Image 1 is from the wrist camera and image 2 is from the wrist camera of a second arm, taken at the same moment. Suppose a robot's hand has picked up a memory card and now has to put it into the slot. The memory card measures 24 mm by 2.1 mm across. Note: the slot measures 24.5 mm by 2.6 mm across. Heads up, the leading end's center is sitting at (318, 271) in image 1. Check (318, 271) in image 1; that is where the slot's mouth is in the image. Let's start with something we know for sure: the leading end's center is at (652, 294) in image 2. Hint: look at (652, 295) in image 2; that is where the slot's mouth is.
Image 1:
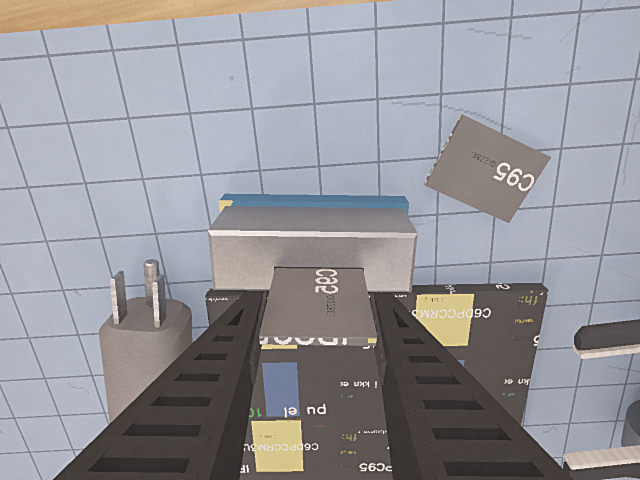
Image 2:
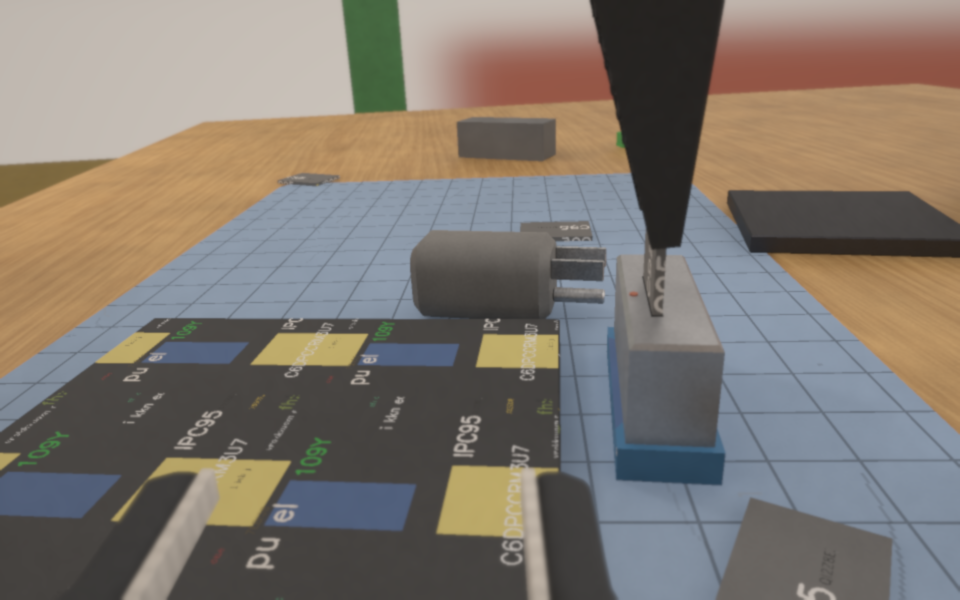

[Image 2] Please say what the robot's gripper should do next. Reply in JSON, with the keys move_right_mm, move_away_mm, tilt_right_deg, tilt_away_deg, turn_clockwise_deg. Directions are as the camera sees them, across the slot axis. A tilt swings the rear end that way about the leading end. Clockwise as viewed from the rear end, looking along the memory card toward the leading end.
{"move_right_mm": 0.0, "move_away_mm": 0.0, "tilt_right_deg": 0, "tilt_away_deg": 0, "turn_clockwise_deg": 0}
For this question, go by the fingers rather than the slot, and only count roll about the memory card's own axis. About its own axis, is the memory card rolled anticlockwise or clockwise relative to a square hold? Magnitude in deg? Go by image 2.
0°
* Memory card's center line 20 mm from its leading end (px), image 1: (318, 310)
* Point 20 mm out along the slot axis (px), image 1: (318, 310)
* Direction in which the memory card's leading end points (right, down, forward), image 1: [0.00, -0.37, 0.93]
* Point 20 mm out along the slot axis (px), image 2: (656, 209)
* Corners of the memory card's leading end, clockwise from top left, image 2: (643, 276), (651, 276), (662, 315), (652, 315)
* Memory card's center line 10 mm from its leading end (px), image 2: (654, 252)
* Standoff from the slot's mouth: 0.2 mm
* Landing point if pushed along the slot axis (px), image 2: (652, 295)
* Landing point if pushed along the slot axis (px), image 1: (318, 271)
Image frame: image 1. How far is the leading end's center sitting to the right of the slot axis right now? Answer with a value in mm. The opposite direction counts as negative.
0.0
